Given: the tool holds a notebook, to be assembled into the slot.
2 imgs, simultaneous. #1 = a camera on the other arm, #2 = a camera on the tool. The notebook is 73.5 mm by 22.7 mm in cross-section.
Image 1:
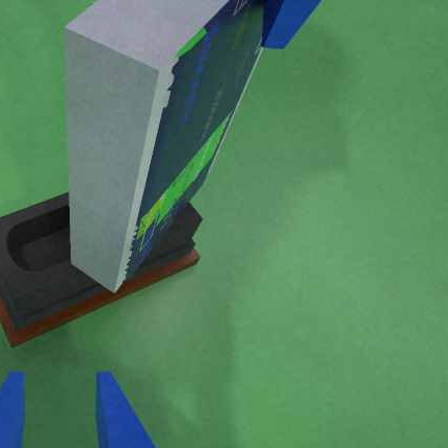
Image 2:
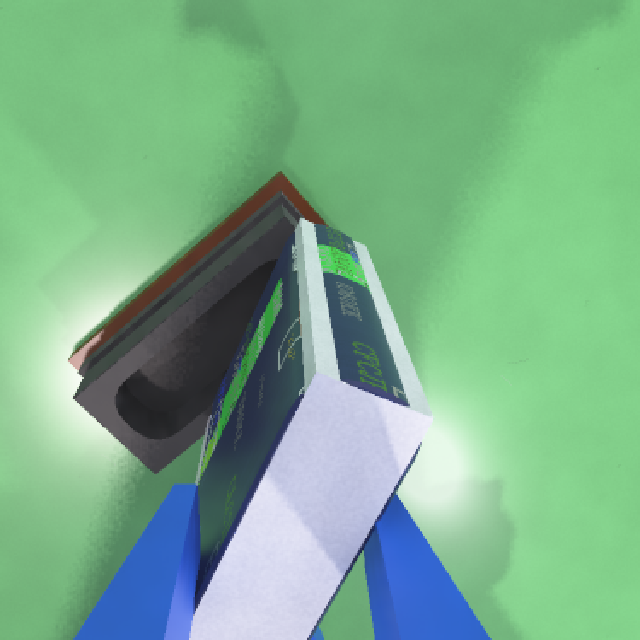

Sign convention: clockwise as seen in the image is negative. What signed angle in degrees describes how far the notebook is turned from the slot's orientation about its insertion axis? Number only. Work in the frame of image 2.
26
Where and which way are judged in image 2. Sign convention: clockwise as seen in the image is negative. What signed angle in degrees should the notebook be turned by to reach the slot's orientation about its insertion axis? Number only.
-26
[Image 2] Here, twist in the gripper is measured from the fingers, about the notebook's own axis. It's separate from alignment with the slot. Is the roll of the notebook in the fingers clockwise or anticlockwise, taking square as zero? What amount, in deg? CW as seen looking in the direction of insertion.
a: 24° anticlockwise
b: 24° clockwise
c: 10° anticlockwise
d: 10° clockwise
b
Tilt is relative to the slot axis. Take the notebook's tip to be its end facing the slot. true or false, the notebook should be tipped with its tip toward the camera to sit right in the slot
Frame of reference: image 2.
false
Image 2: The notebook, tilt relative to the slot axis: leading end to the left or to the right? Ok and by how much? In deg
right, 3°
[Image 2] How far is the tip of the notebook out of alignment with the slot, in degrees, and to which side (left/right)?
3 degrees, right
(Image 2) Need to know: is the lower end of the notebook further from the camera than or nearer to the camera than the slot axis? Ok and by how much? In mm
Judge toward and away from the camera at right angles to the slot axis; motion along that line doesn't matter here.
nearer, 6.5 mm
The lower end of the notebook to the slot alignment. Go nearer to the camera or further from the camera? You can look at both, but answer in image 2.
further
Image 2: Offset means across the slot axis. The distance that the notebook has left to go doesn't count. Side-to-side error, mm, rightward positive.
20.7 mm
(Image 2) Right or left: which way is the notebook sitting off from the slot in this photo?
right
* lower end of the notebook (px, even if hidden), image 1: (144, 214)
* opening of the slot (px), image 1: (92, 221)
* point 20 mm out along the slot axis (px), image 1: (97, 192)
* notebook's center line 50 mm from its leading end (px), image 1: (167, 125)
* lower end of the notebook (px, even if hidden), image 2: (283, 335)
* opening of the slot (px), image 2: (216, 352)
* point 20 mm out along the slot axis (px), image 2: (214, 380)
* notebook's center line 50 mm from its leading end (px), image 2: (284, 421)
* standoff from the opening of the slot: 4.0 mm
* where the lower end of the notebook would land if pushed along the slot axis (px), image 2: (283, 331)
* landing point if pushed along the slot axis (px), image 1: (142, 220)
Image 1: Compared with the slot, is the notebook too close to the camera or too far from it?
Too far
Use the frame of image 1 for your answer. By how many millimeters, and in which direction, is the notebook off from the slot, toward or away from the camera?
7.0 mm away from the camera
